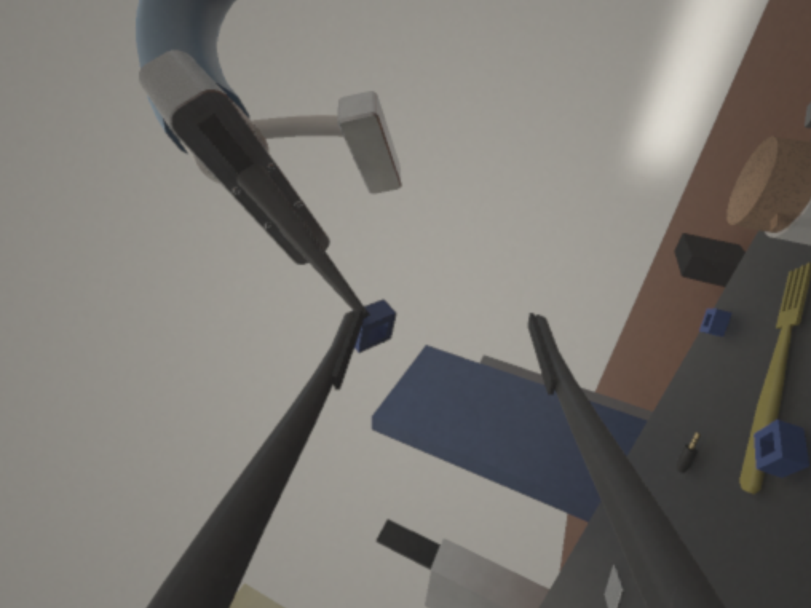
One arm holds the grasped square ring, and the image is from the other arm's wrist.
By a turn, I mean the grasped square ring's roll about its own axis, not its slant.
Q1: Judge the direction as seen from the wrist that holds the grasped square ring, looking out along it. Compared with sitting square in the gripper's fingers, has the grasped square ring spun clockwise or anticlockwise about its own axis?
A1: Anticlockwise
